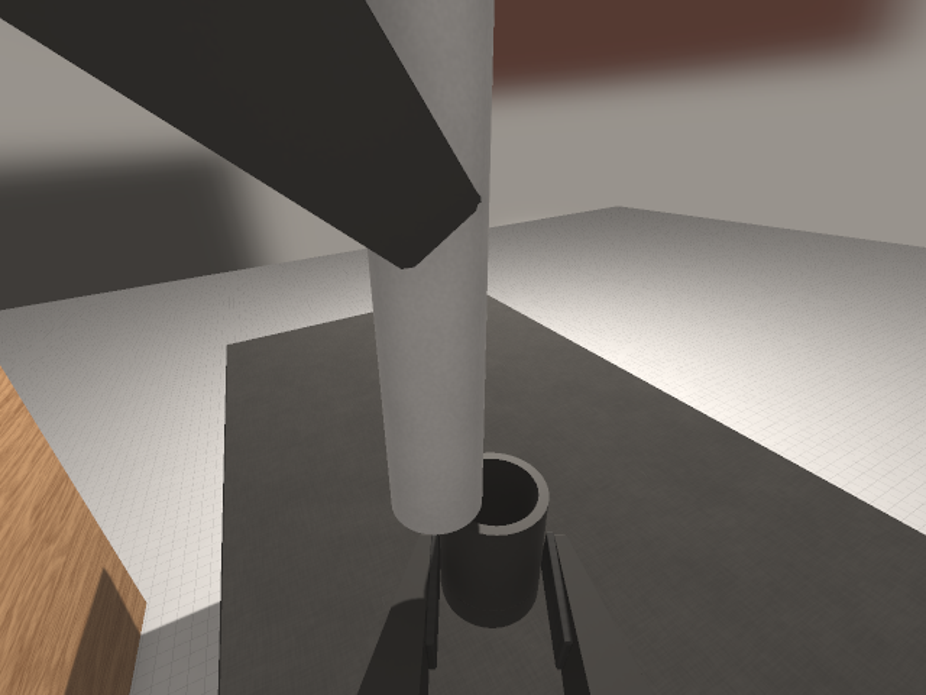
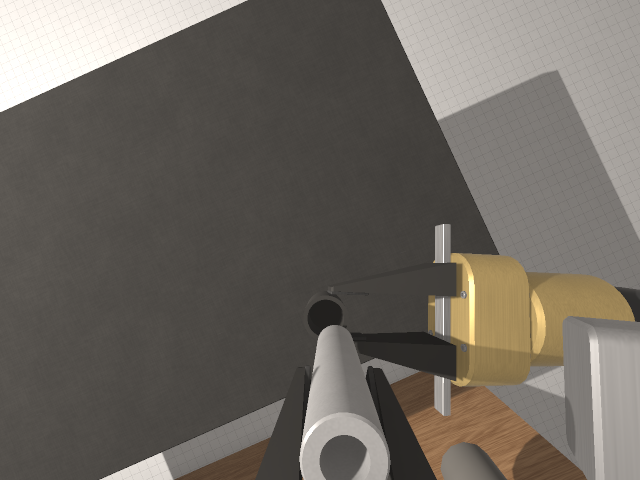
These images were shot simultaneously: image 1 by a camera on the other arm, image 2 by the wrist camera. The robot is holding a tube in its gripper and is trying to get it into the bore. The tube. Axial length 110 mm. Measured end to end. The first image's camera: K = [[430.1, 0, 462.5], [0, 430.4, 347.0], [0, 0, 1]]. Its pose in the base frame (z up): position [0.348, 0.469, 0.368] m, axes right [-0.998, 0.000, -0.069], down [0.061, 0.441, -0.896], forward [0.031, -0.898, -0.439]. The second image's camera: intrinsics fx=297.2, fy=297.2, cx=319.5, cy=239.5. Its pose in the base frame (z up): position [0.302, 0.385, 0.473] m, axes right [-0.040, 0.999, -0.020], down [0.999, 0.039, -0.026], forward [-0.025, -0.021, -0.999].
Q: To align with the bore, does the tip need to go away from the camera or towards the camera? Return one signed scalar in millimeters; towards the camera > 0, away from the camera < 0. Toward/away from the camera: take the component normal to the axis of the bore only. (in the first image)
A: -6

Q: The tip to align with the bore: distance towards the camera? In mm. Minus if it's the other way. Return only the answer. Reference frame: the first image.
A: -6

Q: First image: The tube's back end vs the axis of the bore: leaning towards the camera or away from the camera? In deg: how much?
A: Away, 1°

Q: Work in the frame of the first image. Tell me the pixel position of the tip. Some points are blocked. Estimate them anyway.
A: [437, 497]

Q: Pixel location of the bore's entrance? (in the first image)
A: [493, 489]

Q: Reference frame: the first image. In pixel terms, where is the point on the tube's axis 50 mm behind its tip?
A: [430, 295]

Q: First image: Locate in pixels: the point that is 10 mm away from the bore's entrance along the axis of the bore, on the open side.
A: [494, 458]

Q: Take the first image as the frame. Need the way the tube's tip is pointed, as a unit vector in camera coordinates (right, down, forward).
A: [0.00, 0.90, 0.43]

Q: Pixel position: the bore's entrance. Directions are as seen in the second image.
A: [325, 318]

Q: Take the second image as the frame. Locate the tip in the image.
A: [335, 343]

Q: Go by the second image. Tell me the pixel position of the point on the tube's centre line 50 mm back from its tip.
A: [337, 371]

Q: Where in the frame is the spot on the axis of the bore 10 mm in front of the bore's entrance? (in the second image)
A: [325, 321]

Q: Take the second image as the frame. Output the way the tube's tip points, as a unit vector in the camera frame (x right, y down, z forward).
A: [0.03, 0.09, 1.00]

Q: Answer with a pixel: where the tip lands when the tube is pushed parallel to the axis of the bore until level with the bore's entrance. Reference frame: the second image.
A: [335, 341]

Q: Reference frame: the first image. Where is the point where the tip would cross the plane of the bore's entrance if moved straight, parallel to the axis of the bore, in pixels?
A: [437, 508]
